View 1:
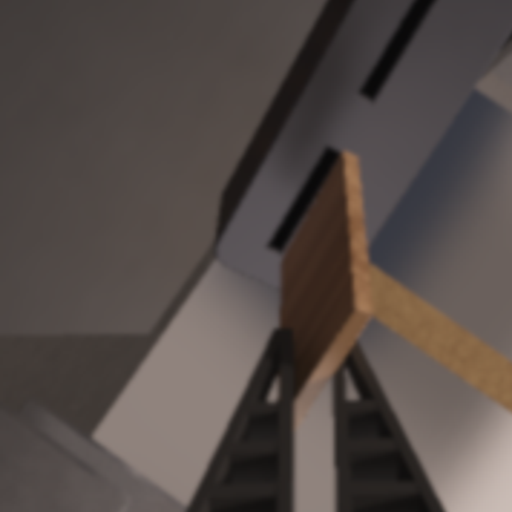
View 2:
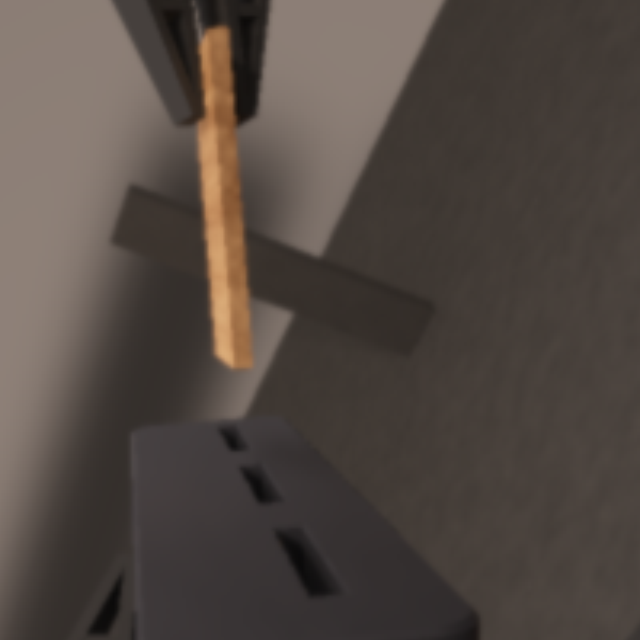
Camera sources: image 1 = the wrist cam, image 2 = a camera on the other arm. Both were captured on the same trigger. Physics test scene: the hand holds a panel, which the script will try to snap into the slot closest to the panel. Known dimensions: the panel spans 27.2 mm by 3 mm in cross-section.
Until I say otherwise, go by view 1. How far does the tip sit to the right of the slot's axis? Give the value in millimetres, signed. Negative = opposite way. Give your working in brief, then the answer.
Tip at (318, 209), slot at (302, 202)
Gap along the axis ≈ 14.0 mm
Pushed straight in, it lands at (317, 174)
Its miss has a component of 15.0 px to the right
Scale that way ≈ 4.8 px/mm
Offset = 15.0 / 4.8 = 3.1 mm
Answer: 3.1
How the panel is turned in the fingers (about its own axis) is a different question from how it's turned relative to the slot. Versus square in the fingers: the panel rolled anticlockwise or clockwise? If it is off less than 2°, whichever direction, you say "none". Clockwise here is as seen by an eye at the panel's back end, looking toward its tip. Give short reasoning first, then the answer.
Across its tip, its midline runs from (311, 206) to (324, 212)
Square in the fingers, that would run from (310, 209) to (325, 209)
So it's rolled about 27° clockwise
Answer: clockwise
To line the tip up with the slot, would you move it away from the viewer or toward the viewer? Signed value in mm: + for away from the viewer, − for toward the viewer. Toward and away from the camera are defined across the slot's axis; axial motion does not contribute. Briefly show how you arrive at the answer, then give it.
View 1: tip at (318, 209), slot at (302, 202)
View 2: tip at (233, 361), slot at (234, 437)
Let g be the gap along the axis, d the offset away from view 1's camera, and s the offset to the right in view 1
s ≈ 3.1 mm
In view 1 it looks 1.4 mm out along the axis: 0.5 g + 0.86 d - 0.01 s = 1.4
In view 2 it looks 12.6 mm out along the axis: 0.99 g + 0.14 d - 0.09 s = 12.6
Solving: g = 13.9 mm, d = -6.4 mm
Answer: 6.4
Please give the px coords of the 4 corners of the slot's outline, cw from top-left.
(326, 146), (341, 153), (280, 253), (266, 248)
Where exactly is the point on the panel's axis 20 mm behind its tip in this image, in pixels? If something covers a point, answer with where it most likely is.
(319, 266)
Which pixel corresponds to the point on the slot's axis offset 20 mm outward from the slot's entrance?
(302, 254)
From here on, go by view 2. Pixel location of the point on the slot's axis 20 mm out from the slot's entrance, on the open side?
(225, 323)
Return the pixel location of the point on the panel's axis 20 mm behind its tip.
(224, 239)
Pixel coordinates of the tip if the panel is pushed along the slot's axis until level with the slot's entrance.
(240, 443)
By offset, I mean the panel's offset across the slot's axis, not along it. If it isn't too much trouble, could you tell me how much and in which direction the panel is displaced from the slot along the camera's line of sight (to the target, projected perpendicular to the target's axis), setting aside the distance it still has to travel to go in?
7.2 mm toward the camera
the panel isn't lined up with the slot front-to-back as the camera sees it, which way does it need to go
back, away from the camera
